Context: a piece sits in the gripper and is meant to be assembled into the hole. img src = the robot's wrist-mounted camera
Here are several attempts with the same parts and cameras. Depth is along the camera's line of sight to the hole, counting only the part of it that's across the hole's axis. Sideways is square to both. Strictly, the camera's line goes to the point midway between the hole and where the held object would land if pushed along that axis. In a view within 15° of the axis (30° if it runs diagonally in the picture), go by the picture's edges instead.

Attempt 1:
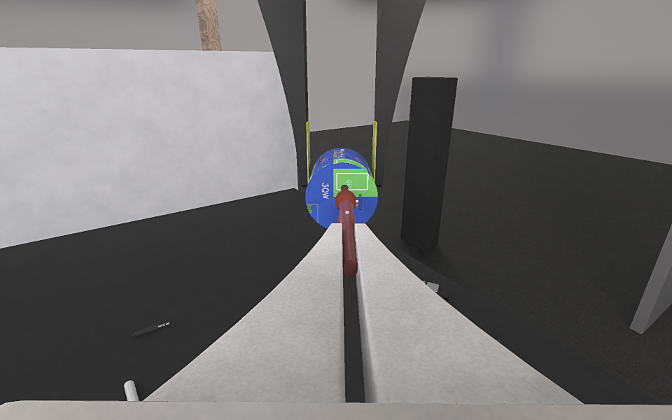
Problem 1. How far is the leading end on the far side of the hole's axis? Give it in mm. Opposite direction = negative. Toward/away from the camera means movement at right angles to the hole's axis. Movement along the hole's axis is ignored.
0
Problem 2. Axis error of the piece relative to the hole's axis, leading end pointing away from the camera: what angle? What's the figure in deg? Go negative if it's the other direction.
0
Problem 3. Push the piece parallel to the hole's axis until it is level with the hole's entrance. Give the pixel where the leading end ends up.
(344,188)
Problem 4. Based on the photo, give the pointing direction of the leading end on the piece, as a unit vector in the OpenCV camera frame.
[0.00, -0.34, 0.94]

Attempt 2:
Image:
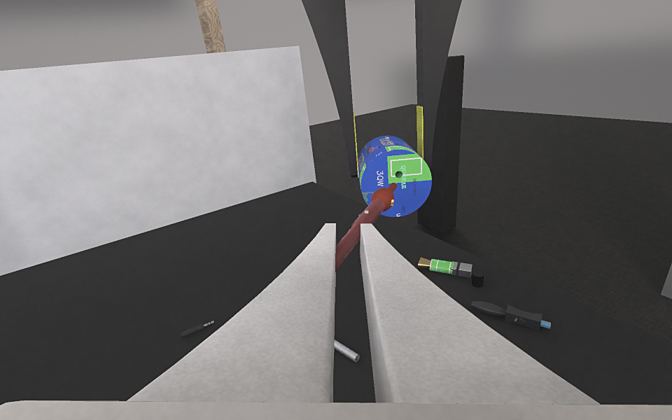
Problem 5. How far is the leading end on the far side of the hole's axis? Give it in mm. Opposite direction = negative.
0
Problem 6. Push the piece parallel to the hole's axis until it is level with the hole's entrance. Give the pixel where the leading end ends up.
(390,179)
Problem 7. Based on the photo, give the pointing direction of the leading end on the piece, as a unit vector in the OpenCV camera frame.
[0.38, -0.36, 0.85]

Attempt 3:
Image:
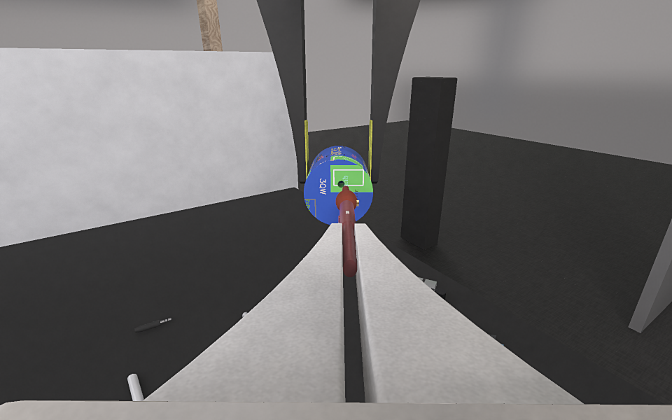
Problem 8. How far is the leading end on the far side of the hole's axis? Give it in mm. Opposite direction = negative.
0
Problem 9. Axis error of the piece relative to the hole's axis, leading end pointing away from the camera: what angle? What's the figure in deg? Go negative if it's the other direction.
0
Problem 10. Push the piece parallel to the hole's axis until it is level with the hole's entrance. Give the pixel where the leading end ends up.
(345,184)
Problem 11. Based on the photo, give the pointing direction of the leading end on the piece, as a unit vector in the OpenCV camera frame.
[0.01, -0.34, 0.94]

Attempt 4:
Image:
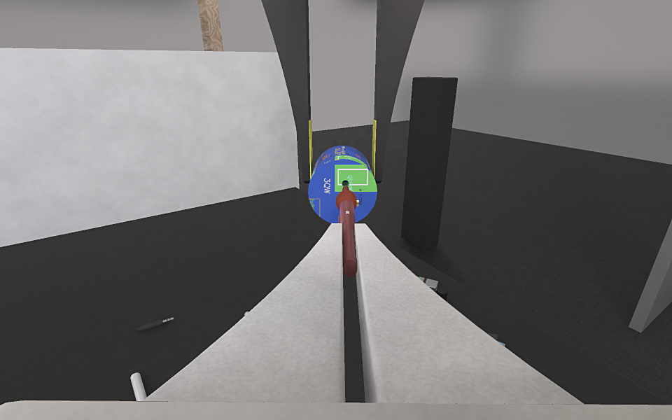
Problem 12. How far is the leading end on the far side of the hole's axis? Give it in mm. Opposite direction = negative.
0
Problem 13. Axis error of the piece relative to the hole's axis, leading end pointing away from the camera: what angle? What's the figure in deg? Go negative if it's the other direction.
0
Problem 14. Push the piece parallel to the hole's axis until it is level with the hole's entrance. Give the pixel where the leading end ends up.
(345,183)
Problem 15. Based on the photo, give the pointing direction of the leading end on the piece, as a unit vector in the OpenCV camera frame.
[0.01, -0.34, 0.94]

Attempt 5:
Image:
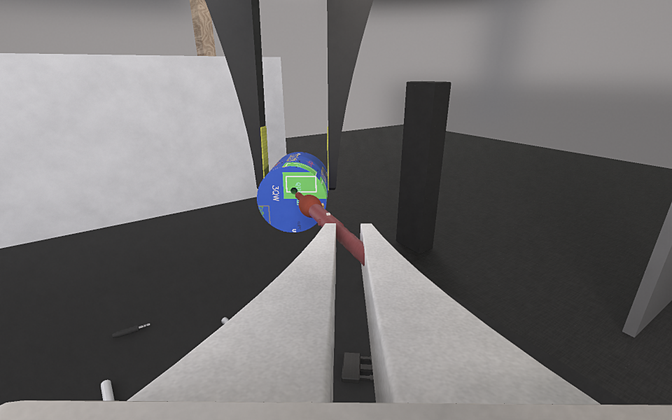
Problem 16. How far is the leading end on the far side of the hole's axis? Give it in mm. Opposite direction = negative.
-2
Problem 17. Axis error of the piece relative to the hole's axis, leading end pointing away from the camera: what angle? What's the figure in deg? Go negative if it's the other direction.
11
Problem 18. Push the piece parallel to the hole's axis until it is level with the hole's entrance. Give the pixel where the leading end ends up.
(300,189)
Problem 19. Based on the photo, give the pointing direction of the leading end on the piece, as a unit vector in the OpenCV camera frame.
[-0.36, -0.28, 0.89]

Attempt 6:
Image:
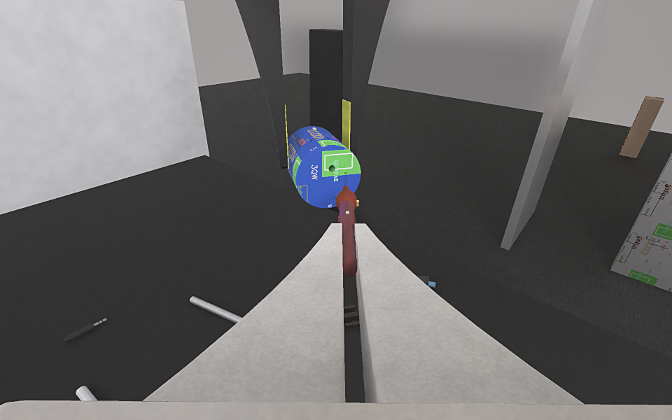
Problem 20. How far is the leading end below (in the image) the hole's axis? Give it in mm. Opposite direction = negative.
5
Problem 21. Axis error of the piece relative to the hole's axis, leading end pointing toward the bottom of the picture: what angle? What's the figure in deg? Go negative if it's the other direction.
7
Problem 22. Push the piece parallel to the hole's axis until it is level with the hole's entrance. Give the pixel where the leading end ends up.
(335,175)
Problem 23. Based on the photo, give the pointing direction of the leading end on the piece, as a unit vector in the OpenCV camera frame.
[0.01, -0.34, 0.94]

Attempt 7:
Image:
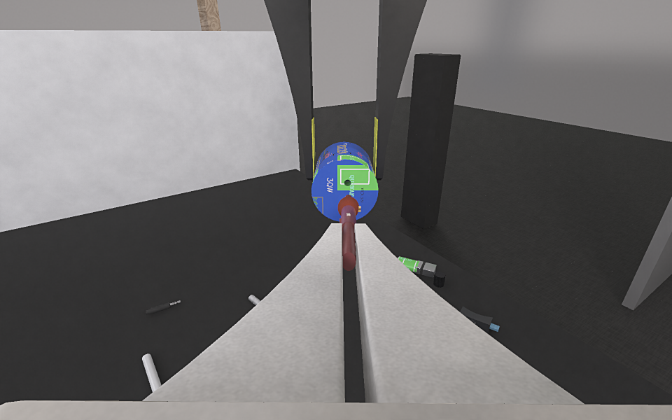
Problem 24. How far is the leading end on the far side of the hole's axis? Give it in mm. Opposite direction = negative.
3
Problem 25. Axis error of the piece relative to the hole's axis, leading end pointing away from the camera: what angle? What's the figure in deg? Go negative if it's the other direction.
9
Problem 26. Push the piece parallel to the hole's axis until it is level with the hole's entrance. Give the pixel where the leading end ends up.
(347,187)
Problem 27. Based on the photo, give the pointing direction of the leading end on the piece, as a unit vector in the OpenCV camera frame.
[0.03, -0.26, 0.97]
